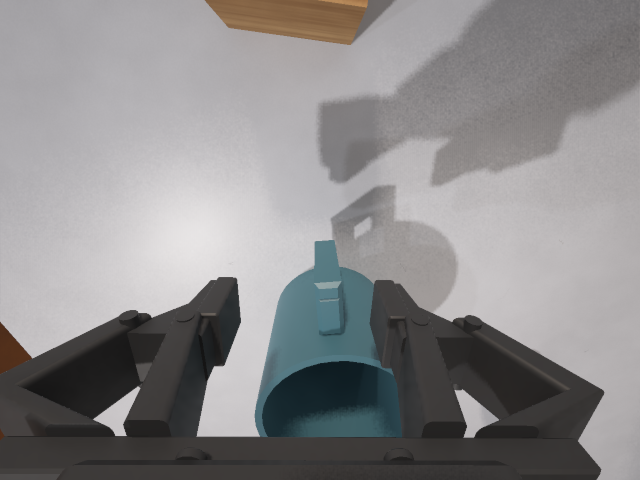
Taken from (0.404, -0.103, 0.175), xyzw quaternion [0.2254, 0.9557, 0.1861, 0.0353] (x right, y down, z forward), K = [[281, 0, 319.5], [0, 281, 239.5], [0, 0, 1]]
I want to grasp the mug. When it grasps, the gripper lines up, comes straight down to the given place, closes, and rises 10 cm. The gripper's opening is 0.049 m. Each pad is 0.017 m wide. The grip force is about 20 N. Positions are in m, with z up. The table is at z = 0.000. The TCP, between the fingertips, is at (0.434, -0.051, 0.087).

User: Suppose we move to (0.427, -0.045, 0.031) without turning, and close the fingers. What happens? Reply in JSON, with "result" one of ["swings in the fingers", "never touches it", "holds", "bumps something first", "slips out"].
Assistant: {"result": "holds"}
